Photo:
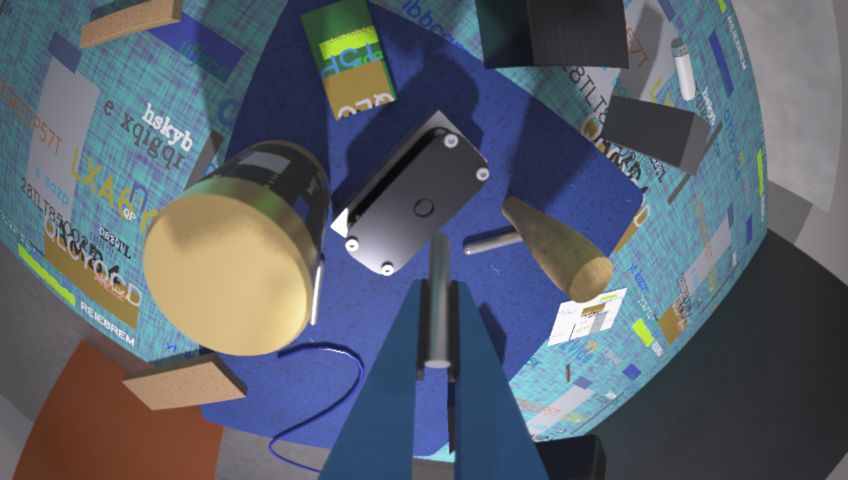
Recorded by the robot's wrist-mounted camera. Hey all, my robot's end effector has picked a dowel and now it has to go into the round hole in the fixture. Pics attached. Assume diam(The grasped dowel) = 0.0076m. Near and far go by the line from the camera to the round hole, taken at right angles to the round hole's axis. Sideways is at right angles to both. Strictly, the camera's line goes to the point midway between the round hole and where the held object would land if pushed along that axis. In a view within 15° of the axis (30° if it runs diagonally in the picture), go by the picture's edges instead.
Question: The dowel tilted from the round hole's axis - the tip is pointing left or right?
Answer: Right
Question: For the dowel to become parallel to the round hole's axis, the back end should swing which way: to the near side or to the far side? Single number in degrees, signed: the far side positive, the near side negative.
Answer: -14
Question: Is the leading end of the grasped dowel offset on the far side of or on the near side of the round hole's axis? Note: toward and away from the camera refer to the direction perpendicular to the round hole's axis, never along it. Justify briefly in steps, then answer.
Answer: Tip at (439, 234), round hole at (424, 208)
Gap along the axis ≈ 30.4 mm
Pushed straight in, it lands at (424, 205)
Its miss has a component of 2.5 px to the near side
Scale that way ≈ 1.95 px/mm
Offset = 2.5 / 1.95 = 1.3 mm
=> Near side
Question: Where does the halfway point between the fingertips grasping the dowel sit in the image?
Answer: (438, 288)
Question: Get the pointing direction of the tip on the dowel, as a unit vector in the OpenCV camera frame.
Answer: [0.03, -0.77, 0.64]
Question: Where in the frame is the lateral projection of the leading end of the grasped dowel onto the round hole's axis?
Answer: (439, 237)
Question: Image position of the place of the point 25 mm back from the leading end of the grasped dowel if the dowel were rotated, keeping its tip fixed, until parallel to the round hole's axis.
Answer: (458, 269)
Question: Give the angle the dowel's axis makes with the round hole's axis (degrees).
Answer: 26
